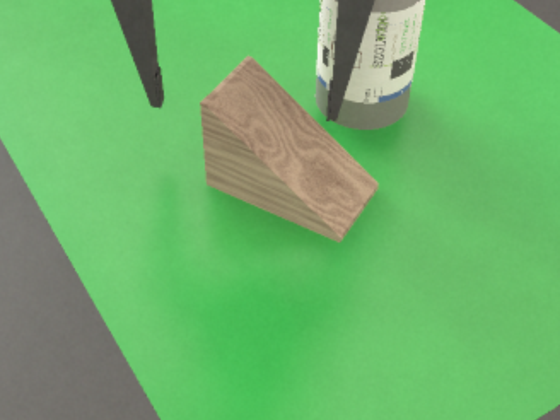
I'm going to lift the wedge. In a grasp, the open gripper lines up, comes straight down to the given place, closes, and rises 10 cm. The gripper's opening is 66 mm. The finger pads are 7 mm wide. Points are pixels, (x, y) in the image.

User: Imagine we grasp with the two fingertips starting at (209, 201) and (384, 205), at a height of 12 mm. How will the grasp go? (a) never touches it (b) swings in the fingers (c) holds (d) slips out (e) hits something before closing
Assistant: d
